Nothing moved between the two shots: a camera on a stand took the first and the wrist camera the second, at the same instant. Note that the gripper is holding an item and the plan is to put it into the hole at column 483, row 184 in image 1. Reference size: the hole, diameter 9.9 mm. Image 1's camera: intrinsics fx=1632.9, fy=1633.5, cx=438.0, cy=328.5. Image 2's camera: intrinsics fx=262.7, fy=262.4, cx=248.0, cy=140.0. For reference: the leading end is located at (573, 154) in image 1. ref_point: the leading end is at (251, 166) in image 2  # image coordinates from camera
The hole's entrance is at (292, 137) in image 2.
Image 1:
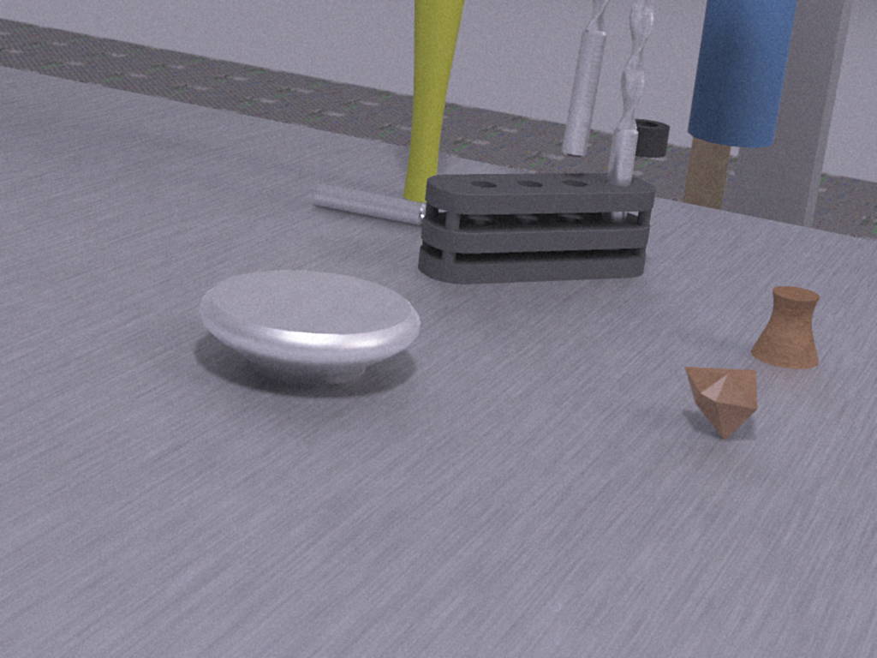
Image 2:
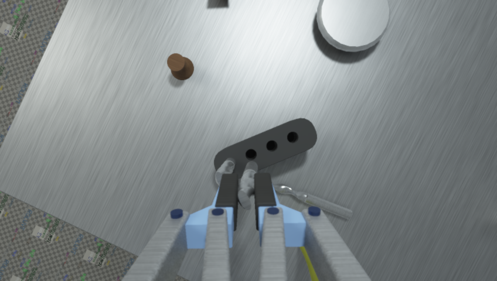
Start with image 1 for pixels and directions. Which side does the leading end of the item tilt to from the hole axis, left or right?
left

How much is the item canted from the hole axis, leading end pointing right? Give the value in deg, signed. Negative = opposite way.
-2

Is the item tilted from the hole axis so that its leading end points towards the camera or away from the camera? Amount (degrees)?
towards, 1°

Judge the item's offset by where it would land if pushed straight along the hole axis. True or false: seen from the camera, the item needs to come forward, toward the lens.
True

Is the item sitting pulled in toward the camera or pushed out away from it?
Pushed out away from the camera, 28.2 mm.

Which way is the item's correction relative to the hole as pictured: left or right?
Left

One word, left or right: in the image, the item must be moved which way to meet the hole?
left
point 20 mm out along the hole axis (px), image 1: (489, 131)
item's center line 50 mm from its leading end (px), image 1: (596, 24)
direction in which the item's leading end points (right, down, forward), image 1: [-0.14, 0.94, 0.31]
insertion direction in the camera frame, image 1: [-0.10, 0.94, 0.32]
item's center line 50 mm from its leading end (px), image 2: (249, 177)
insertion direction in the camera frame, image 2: [0.00, -0.03, 1.00]
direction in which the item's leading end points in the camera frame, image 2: [0.04, -0.04, 1.00]
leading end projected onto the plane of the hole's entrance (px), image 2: (251, 165)
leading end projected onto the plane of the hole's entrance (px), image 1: (570, 177)
